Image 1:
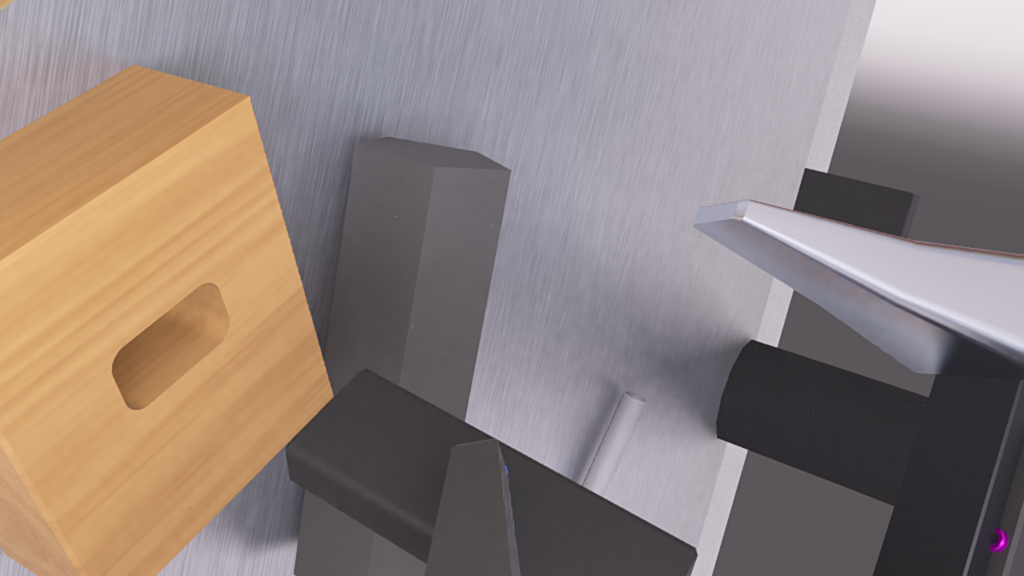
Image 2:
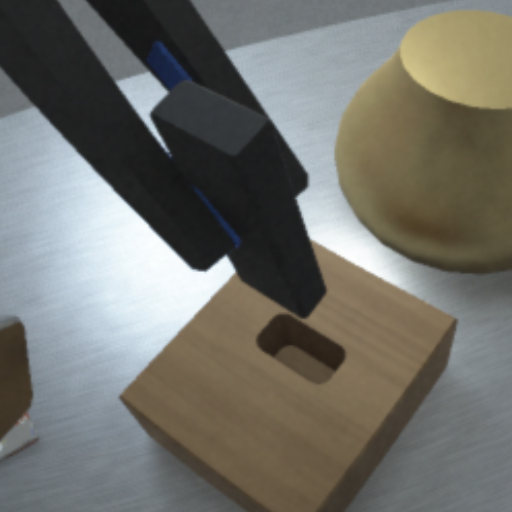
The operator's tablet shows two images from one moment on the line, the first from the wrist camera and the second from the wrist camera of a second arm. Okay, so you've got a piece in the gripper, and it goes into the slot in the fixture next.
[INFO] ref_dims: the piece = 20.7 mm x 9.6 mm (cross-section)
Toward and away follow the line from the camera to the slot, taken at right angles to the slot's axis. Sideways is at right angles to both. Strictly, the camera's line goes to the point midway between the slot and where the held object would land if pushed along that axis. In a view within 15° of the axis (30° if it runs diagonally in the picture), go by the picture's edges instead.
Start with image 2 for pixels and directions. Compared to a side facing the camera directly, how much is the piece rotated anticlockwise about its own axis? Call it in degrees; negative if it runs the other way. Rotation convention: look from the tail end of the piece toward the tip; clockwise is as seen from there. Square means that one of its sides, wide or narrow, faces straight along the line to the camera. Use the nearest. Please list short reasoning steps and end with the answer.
Across its tip, its midline runs from (272, 298) to (293, 271)
Square to the camera, that would run from (267, 292) to (298, 277)
So it's rolled about 30° anticlockwise
Answer: 30
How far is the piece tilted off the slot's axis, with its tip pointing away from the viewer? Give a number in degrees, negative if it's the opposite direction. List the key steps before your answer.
If it were straight, the piece would be seen about 34° from end-on
It's seen about 28° from end-on
Its tail end leans 34 - 28 = 6° toward the viewer, so its tip points away from the viewer
Answer: 6
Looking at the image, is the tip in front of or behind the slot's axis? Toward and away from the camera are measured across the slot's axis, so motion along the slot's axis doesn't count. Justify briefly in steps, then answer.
Image 2: tip at (283, 284), slot at (300, 347)
Image 1: tip at (326, 421), slot at (174, 345)
Let g be the gap along the axis, d the offset away from image 2's camera, and s the offset to the right in image 2
s ≈ -1.5 mm
In image 2 it looks 15.3 mm out along the axis: 0.48 g + 0.88 d + 0.01 s = 15.3
In image 1 it looks 26.9 mm out along the axis: 0.73 g - 0.66 d - 0.17 s = 26.9
Solving: g = 35.0 mm, d = -1.7 mm
Answer: In front
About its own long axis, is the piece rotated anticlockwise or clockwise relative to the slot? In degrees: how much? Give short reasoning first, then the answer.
Across its tip, its midline runs from (272, 298) to (293, 271)
Matched to the slot, that would run from (272, 298) to (293, 271)
So it's rolled about 0°
Answer: 0°
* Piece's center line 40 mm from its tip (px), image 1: (537, 543)
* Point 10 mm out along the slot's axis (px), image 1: (214, 363)
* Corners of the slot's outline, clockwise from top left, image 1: (105, 360), (214, 274), (234, 331), (132, 419)
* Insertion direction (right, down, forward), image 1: [-0.84, -0.28, 0.46]
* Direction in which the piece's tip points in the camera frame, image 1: [-0.85, -0.40, 0.35]
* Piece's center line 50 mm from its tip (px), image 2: (225, 157)
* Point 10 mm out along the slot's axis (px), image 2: (297, 330)
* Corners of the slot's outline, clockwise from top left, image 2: (280, 308), (351, 351), (322, 389), (250, 343)
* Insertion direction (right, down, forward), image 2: [0.01, 0.64, 0.77]
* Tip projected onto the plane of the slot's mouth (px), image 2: (296, 353)
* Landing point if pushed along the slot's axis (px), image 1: (178, 353)
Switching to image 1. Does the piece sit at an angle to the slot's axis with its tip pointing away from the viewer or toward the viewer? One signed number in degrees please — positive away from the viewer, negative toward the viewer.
-8
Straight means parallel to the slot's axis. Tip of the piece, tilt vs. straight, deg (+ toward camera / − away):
8°
